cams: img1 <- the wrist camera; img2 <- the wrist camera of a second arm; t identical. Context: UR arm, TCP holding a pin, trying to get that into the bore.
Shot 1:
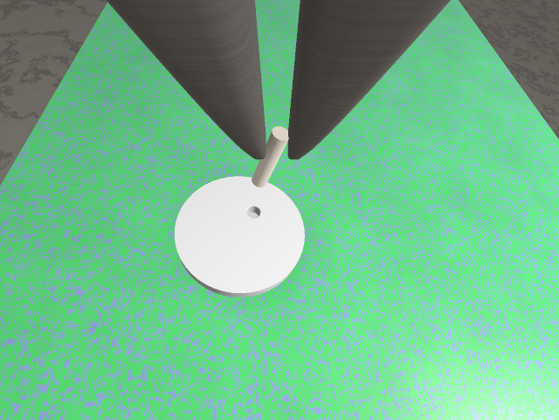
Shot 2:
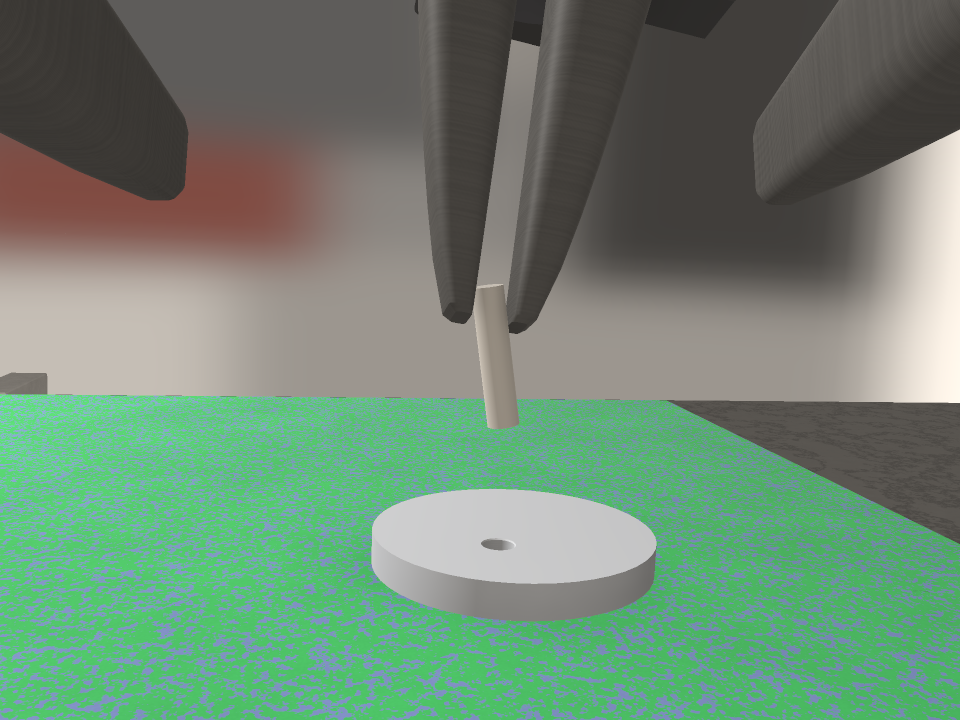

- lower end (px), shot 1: (259, 181)
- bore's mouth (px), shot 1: (253, 211)
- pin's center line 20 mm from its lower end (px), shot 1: (268, 160)
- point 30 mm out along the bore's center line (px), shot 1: (257, 188)
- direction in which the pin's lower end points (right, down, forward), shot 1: [-0.32, 0.49, 0.81]
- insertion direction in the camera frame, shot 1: [-0.17, 0.50, 0.85]
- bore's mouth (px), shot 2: (498, 544)
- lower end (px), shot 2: (503, 424)
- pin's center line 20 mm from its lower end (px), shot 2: (495, 357)
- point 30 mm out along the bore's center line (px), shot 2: (502, 446)
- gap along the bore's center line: 36.7 mm
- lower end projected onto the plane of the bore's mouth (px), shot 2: (498, 544)
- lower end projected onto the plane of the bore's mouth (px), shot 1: (253, 210)
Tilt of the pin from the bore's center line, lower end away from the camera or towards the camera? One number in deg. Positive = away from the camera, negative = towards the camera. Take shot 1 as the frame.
-2
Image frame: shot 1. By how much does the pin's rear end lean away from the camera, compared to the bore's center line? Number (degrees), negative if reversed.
2
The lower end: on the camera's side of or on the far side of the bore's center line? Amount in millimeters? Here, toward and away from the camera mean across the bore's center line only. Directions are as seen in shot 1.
0.7 mm to the far side
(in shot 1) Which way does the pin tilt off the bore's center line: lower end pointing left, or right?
left
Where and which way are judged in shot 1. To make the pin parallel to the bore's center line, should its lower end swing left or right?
right
